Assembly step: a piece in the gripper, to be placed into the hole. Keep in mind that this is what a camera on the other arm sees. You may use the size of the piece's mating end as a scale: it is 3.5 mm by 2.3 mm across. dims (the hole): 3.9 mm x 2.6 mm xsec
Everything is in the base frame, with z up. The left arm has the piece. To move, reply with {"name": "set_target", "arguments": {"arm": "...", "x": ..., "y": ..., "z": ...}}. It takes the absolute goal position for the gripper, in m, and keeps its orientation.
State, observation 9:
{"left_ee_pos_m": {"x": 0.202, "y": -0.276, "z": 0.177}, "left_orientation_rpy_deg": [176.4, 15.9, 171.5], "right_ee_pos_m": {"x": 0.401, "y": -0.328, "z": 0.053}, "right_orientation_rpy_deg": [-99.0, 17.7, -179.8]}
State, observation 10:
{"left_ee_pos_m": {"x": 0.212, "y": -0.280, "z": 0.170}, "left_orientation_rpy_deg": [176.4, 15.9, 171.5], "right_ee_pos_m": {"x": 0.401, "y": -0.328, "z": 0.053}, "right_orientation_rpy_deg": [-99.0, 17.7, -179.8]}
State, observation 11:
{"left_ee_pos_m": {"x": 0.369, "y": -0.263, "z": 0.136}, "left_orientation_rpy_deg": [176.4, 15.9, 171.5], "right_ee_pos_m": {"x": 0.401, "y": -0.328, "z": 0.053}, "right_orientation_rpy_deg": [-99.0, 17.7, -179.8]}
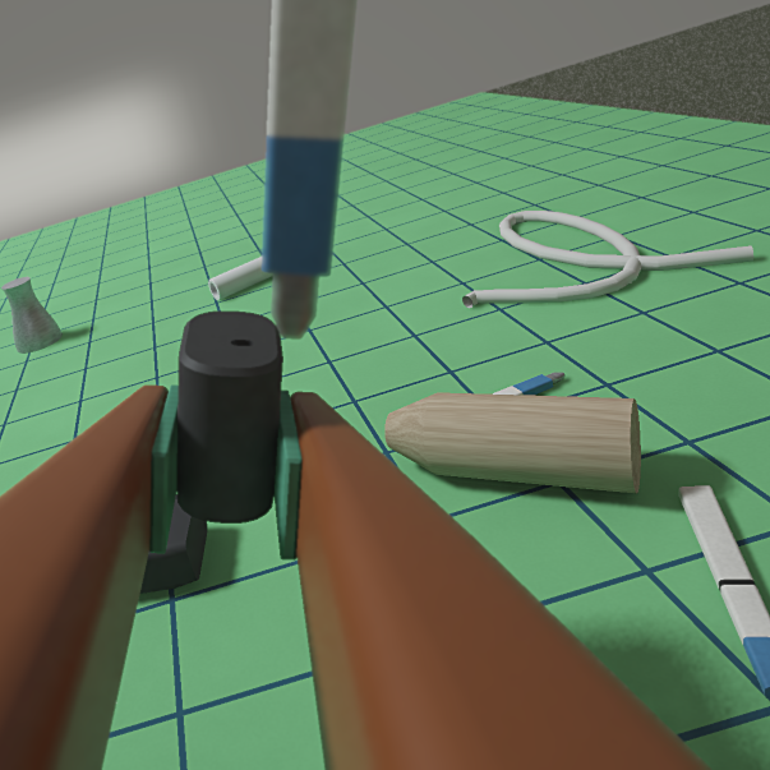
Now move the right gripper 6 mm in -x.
{"name": "set_target", "arguments": {"arm": "right", "x": 0.395, "y": -0.328, "z": 0.053}}
